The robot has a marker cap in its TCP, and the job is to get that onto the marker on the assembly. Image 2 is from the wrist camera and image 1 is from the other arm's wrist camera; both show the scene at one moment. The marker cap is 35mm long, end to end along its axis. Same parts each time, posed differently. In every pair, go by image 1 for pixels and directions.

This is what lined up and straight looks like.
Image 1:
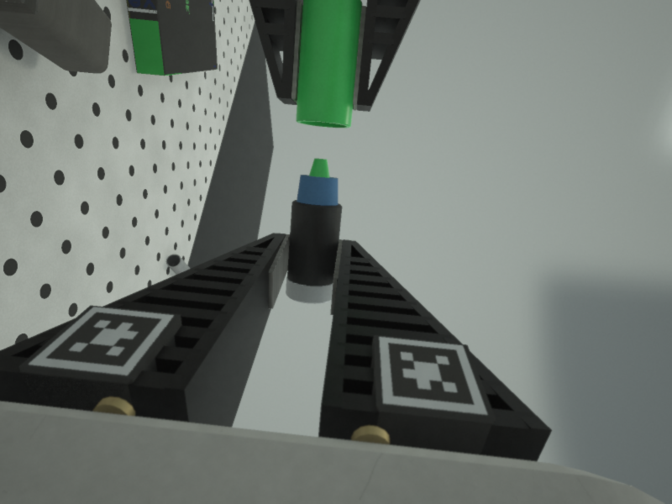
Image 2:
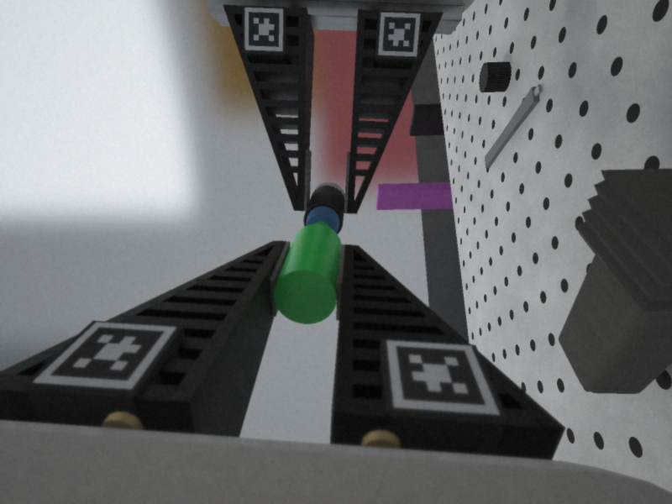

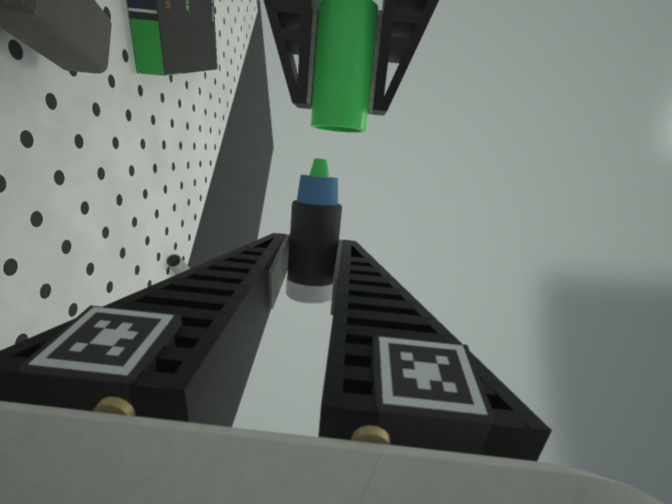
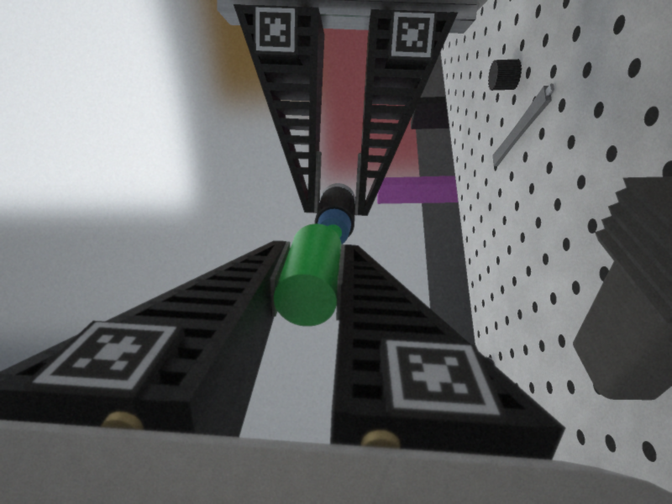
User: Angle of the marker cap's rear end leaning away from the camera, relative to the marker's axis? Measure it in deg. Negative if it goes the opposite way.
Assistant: 1.1

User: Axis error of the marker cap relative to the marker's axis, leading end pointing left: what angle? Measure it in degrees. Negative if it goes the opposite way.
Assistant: 0.0

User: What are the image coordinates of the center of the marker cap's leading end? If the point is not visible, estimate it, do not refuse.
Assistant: (338, 129)

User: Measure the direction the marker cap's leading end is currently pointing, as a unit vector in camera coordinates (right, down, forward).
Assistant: [-0.09, 0.97, 0.21]

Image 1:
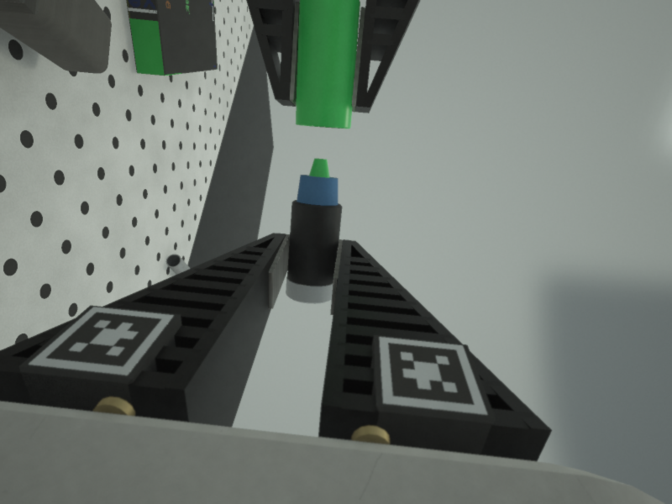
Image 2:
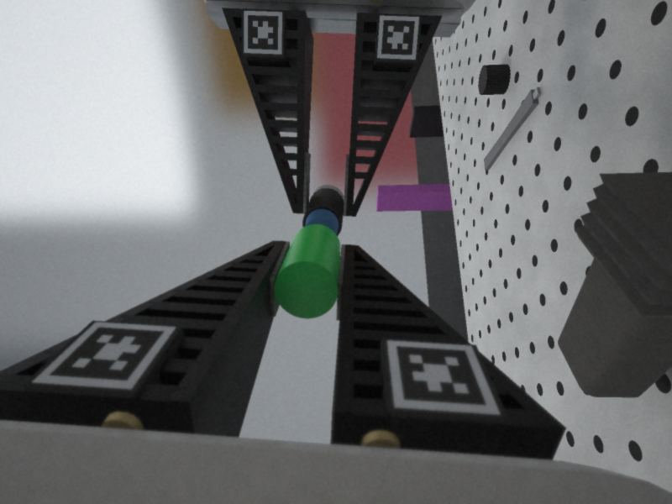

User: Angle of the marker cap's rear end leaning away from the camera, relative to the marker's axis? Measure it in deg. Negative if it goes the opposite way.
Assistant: -4.1

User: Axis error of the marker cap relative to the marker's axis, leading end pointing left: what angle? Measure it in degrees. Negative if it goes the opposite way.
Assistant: -1.4

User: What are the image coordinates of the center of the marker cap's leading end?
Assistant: (323, 126)

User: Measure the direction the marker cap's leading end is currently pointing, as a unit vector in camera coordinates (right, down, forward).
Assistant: [-0.07, 0.95, 0.30]

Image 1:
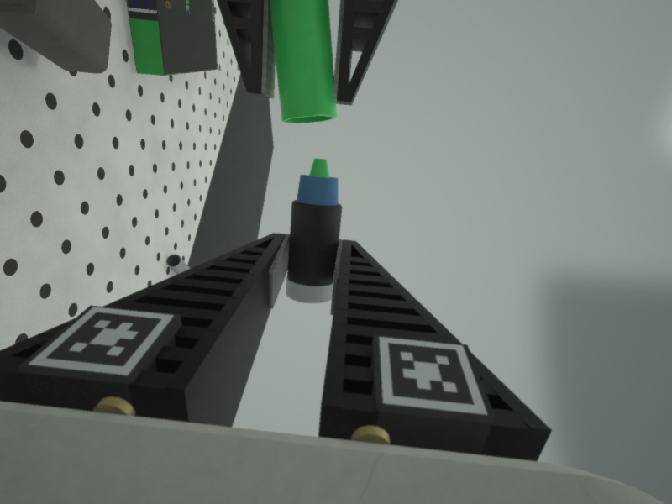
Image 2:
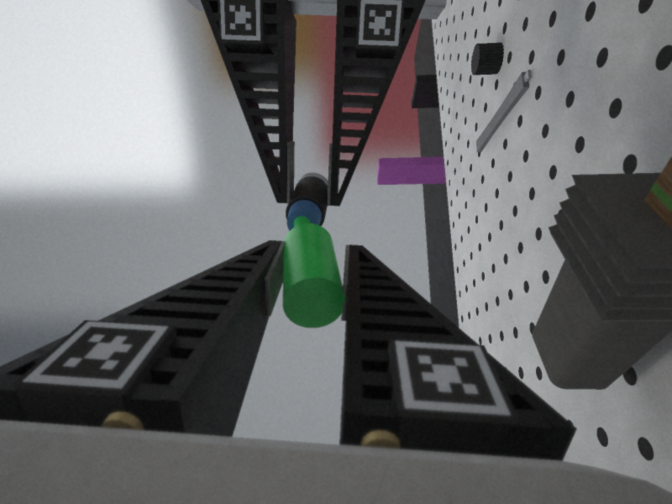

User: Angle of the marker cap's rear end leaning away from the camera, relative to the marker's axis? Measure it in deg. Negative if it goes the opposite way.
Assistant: 1.1

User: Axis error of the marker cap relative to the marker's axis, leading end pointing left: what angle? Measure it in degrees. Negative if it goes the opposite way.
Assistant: -9.5

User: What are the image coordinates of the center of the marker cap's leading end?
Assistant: (309, 119)

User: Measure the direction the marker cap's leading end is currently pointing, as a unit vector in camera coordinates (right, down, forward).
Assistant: [0.08, 0.97, 0.22]

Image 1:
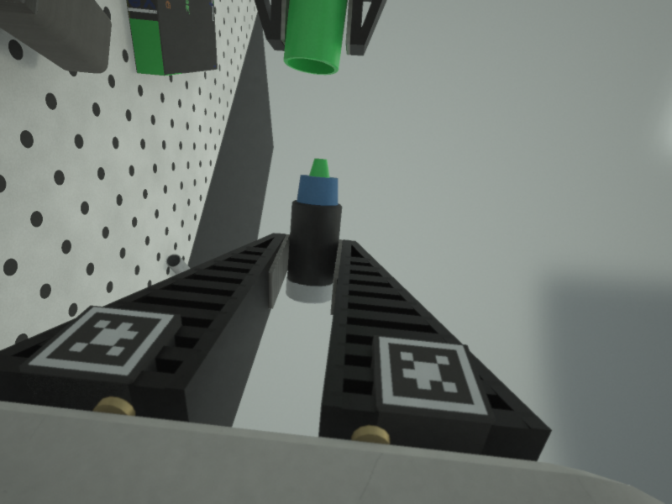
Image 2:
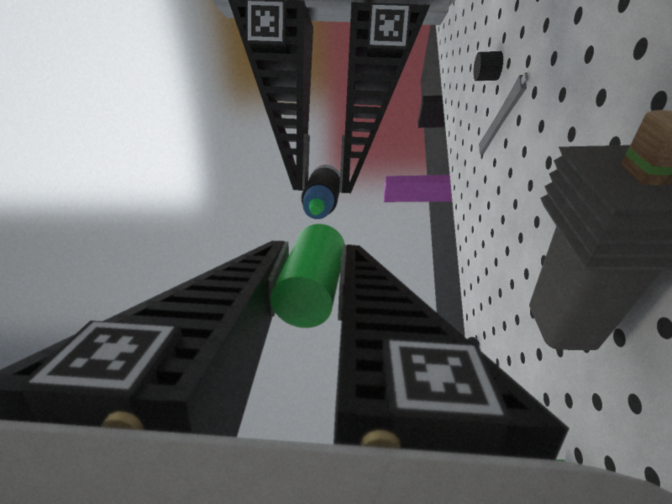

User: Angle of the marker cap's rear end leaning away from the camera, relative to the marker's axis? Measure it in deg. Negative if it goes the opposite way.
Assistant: 2.2

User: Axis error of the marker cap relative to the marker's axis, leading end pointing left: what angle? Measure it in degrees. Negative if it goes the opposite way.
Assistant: 2.9

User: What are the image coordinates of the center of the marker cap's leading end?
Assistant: (311, 66)

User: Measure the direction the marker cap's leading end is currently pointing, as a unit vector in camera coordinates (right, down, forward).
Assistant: [-0.14, 0.97, 0.19]

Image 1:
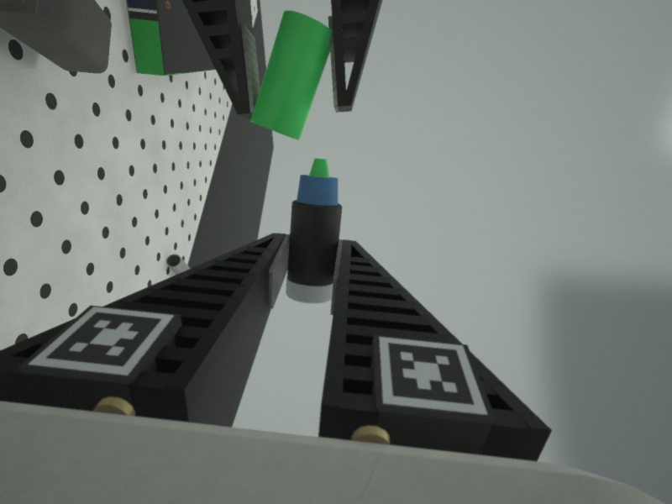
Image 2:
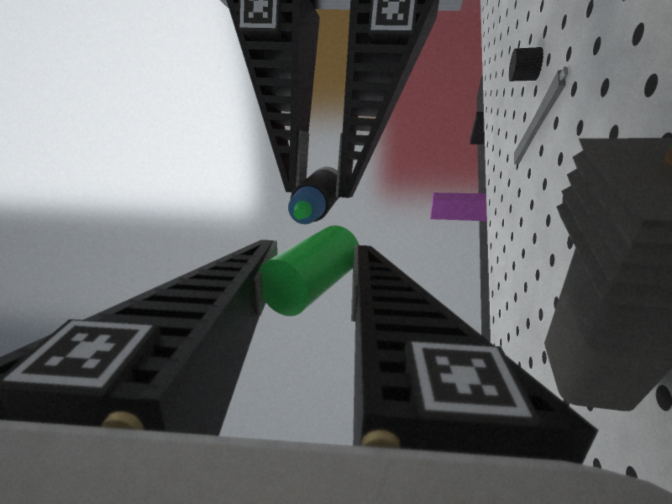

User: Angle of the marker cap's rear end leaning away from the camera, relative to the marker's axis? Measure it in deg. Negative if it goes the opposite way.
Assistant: -3.7

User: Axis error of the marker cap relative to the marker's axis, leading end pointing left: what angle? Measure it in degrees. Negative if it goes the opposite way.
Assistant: 15.5

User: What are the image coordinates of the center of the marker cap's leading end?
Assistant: (275, 131)

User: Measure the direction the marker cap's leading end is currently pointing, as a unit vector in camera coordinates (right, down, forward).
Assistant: [-0.36, 0.90, 0.25]
